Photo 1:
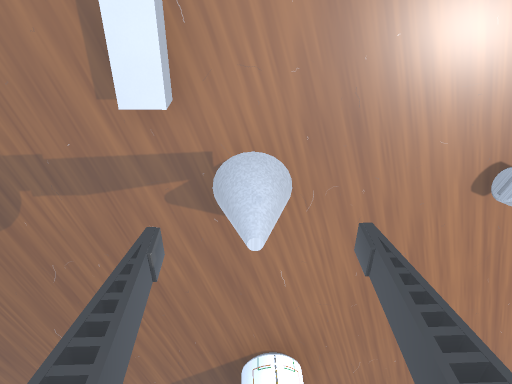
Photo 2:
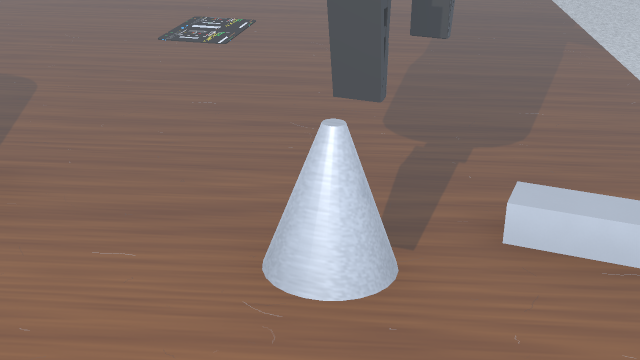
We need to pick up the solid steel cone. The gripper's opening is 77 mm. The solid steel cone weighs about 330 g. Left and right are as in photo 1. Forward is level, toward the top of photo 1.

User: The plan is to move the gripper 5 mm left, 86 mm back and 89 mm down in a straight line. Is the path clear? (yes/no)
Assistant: no
